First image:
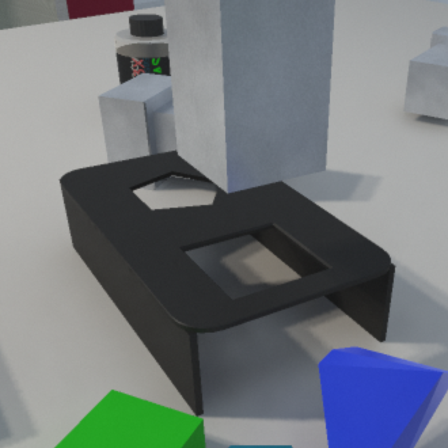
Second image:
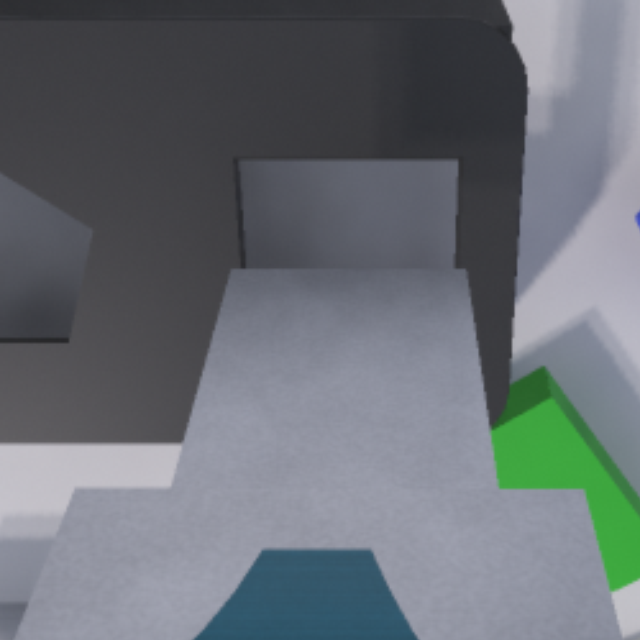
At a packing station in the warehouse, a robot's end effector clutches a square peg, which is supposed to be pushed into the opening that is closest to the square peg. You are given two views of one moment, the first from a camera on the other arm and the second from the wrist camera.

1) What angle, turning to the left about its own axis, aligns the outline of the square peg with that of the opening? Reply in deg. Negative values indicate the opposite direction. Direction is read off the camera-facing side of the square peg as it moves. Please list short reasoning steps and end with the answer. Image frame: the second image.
Across its leading end, its midline runs from (238, 369) to (462, 369)
Matched to the opening, that would run from (238, 369) to (462, 369)
So it's rolled about 0°
Answer: 0
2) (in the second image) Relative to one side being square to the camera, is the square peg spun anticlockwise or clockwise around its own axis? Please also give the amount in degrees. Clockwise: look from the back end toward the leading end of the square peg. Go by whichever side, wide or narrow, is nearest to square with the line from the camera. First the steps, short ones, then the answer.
Across its leading end, its midline runs from (238, 369) to (462, 369)
Square to the camera, that would run from (238, 363) to (461, 375)
So it's rolled about 3° anticlockwise
Answer: anticlockwise, 3°
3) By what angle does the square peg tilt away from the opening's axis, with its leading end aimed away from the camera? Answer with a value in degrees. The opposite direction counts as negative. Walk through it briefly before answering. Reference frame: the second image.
Leading end at (350, 369)
30 mm back along its center line: (345, 465)
If it were straight, that would be at (345, 465)
The difference has a component of 0.0 px further from the camera
At about 5.18 px/mm, that's 0.0 / 5.18 = 0.0 mm
Its back end leans asin(0.0 / 30) = 0° that way
Answer: 0
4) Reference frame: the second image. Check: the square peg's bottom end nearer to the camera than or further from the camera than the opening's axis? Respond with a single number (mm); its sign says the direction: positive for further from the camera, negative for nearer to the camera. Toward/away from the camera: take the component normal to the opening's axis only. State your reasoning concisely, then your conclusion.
The second image: leading end at (350, 369), opening at (349, 262)
The first image: leading end at (250, 162), opening at (254, 257)
Let g be the gap along the axis, d the offset away from the second image's camera, and s the offset to the right in the second image
s ≈ 1.3 mm
In the second image it looks 19.4 mm out along the axis: 0.42 g + 0.91 d - 0.01 s = 19.4
In the first image it looks 35.4 mm out along the axis: 0.87 g - 0.22 d - 0.45 s = 35.4
Solving: g = 41.9 mm, d = 2.0 mm
Answer: 2.0
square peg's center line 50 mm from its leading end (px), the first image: (247, 16)
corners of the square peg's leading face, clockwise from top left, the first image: (177, 154), (269, 136), (325, 170), (227, 193)
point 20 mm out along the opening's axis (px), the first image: (254, 213)
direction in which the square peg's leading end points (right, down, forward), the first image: [-0.03, 0.81, 0.59]
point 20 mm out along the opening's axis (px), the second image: (347, 305)
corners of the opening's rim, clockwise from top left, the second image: (237, 161), (458, 161), (452, 354), (250, 354)
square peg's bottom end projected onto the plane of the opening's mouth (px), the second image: (355, 270)
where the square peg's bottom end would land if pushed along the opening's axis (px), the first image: (252, 259)
